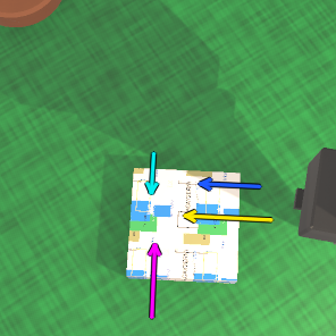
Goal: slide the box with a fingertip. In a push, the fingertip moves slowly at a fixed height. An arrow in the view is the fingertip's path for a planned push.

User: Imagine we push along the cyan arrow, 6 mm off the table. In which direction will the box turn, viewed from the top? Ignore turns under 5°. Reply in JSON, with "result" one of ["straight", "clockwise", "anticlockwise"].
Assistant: {"result": "anticlockwise"}
